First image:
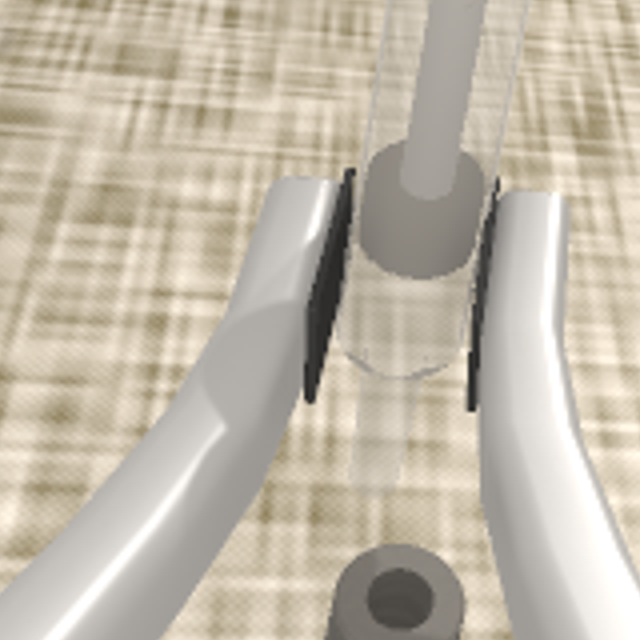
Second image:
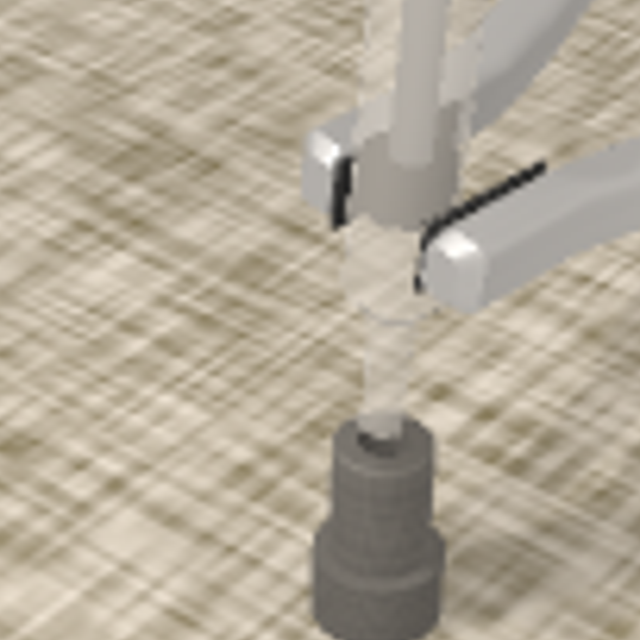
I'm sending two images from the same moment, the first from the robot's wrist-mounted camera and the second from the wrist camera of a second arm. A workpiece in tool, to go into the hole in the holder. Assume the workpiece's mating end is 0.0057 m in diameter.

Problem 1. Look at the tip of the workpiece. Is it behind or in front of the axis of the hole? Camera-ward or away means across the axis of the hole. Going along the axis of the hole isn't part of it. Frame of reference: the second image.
In front
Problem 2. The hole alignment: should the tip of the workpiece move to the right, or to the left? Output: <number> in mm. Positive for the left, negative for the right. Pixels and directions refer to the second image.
0
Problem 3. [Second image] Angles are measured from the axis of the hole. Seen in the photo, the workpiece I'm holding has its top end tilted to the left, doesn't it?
No
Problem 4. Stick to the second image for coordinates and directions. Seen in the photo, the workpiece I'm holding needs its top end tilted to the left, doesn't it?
Yes
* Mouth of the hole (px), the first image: (400, 599)
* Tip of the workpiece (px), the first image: (373, 477)
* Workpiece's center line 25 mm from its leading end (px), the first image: (410, 273)
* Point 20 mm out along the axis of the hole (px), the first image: (437, 433)
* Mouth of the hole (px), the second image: (384, 440)
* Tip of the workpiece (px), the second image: (381, 426)
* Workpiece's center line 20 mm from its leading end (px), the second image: (396, 279)
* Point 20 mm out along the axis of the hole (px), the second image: (391, 301)
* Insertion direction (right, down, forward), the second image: [-0.02, 0.79, 0.61]
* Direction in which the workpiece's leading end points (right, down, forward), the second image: [-0.06, 0.80, 0.60]
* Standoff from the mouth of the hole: 8 mm
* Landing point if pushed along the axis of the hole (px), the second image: (378, 479)
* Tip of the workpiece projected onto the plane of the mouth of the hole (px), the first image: (360, 539)
